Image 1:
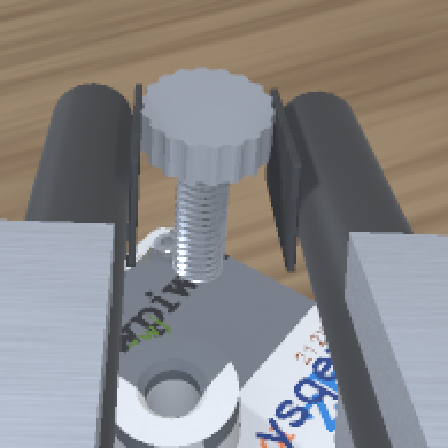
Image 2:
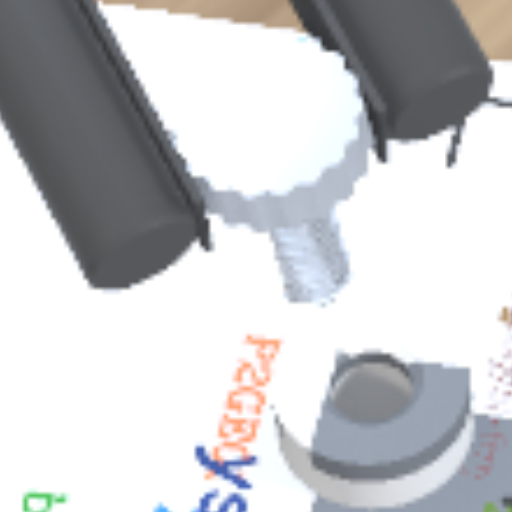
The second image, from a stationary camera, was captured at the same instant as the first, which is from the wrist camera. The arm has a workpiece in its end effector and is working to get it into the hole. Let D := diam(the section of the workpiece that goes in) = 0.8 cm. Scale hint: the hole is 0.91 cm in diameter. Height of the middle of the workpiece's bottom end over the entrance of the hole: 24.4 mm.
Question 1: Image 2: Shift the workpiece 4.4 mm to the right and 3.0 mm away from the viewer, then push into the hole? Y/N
No. Swing the workpiece's top 5.0° to the right, pivoting on its lower end. Then make that move, and slide it straight in.
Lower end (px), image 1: x=197, y=265
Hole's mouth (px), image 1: x=172, y=387
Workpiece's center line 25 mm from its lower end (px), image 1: x=206, y=131
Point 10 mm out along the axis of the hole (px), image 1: x=168, y=342
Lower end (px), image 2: x=314, y=277
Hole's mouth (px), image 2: x=370, y=380
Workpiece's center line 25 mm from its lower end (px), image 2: x=273, y=140
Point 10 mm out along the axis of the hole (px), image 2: x=363, y=327
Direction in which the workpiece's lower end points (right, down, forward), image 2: [0.12, 0.46, 0.88]
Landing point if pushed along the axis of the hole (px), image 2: x=332, y=408
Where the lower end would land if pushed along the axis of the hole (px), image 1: x=203, y=380
